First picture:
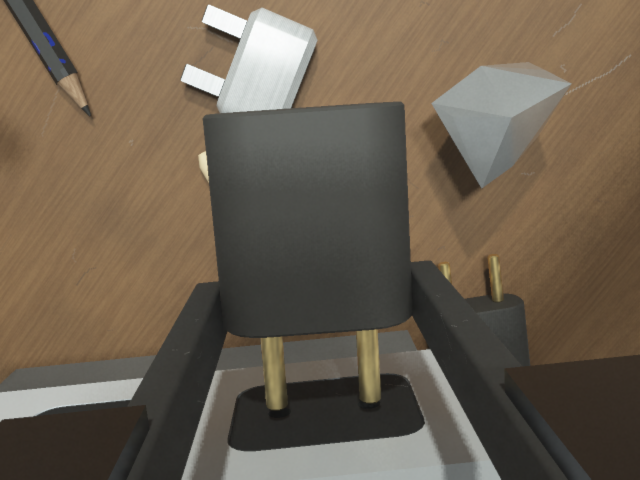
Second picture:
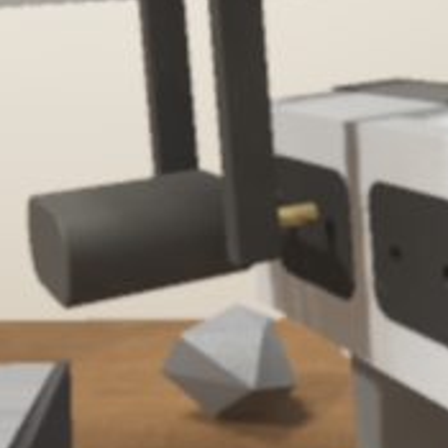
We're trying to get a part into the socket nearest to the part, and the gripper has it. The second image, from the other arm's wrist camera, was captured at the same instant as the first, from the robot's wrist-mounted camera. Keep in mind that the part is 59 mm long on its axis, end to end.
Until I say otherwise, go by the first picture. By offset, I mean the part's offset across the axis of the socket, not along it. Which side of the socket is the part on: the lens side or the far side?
the lens side

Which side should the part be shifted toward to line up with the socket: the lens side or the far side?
the far side

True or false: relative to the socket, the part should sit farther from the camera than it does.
True

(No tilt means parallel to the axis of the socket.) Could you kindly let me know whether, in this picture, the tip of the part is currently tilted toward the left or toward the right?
The tip is tilted toward the left.

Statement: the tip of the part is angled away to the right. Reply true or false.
false

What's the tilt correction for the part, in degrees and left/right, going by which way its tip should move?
2° right
